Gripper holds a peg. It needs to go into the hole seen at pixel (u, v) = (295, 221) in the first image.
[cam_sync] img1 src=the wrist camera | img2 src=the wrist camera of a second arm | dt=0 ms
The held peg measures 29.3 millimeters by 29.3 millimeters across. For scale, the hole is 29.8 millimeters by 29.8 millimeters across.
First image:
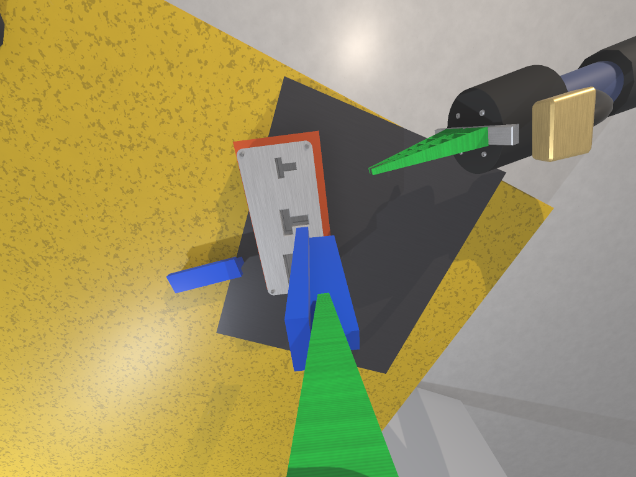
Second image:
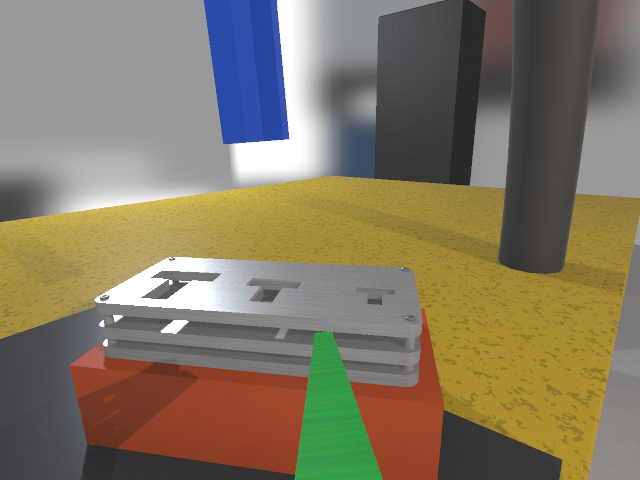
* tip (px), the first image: (316, 243)
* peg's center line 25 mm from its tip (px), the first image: (317, 257)
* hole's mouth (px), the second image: (269, 289)
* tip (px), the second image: (248, 142)
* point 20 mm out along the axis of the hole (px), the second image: (267, 256)
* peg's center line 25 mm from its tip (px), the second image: (241, 82)
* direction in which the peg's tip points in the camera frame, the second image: [0.07, 0.96, 0.26]
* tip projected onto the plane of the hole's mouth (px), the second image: (259, 307)
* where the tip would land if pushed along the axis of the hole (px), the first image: (314, 217)
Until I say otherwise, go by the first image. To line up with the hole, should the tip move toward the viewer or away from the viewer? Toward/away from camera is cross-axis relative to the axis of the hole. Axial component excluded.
away
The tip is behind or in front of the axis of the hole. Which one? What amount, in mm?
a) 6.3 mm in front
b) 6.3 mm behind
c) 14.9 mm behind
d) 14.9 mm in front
a
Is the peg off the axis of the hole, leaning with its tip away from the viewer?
no
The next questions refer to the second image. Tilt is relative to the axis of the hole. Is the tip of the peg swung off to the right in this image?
Yes.
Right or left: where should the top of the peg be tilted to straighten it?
right
